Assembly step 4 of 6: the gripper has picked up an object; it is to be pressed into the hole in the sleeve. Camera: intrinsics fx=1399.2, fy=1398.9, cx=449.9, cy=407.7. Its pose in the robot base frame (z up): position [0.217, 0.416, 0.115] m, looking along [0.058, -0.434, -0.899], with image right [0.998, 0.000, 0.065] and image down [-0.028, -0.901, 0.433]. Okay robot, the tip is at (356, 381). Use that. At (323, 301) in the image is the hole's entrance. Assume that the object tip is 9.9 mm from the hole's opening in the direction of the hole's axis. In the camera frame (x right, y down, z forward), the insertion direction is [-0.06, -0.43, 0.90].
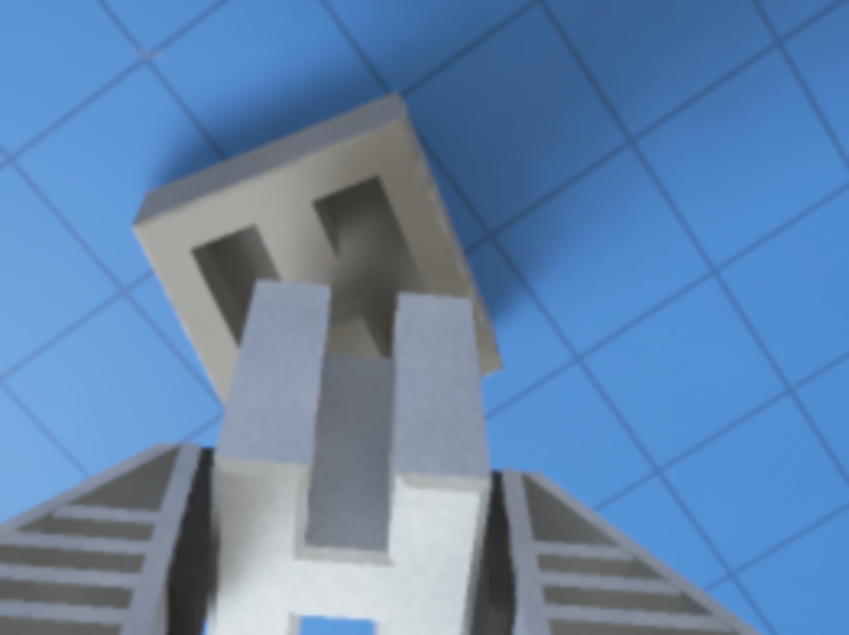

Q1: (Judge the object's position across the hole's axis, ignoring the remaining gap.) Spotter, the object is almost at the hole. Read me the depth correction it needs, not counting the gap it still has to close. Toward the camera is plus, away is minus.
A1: +4.6 mm
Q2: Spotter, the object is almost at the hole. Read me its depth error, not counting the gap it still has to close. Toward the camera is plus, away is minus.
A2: -4.6 mm
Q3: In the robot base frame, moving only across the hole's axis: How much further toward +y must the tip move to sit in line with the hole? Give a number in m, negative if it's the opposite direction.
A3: 0.0047
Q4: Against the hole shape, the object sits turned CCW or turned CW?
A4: CW
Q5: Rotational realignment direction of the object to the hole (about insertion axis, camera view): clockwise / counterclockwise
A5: counterclockwise
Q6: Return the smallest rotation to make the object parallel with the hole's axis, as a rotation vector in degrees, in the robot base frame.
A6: [-2, 2, 0]
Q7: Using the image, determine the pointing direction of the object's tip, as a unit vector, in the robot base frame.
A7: [0.03, 0.03, -1.00]
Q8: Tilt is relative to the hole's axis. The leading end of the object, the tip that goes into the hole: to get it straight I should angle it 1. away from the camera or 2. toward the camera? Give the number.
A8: 1
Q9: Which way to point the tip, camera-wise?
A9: Away from the camera.
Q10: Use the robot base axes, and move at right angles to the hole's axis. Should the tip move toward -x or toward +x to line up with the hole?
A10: -x
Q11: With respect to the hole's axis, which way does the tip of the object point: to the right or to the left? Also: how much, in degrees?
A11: 2° right
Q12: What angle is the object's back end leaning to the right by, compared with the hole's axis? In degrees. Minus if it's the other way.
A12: -2
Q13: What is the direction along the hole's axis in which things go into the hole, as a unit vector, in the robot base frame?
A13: [0.00, 0.00, -1.00]
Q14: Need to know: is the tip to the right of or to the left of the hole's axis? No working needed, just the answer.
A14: right
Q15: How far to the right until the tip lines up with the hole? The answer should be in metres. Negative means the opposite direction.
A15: -0.0034
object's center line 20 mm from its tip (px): (349, 484)
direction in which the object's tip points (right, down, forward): [-0.03, -0.46, 0.89]
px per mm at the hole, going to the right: 9.7
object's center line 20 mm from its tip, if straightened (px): (357, 478)
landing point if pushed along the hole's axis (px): (356, 342)
